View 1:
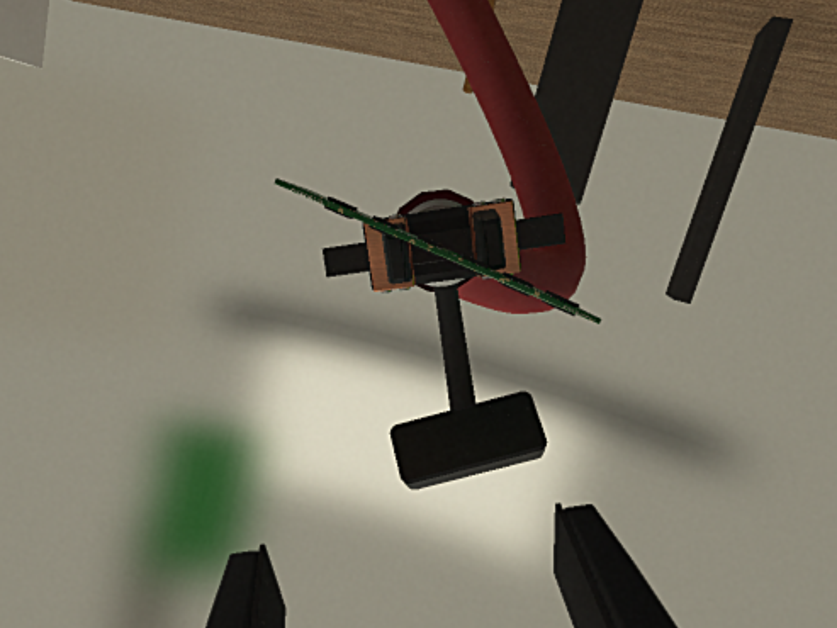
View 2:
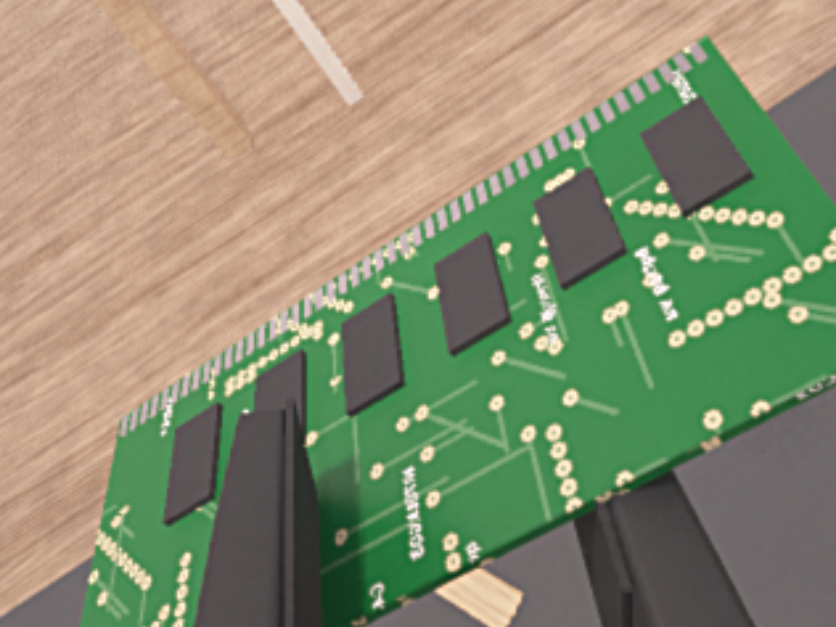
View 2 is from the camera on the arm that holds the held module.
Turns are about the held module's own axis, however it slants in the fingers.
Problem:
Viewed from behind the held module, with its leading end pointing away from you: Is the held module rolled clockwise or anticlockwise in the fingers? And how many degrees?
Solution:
Anticlockwise, 32°
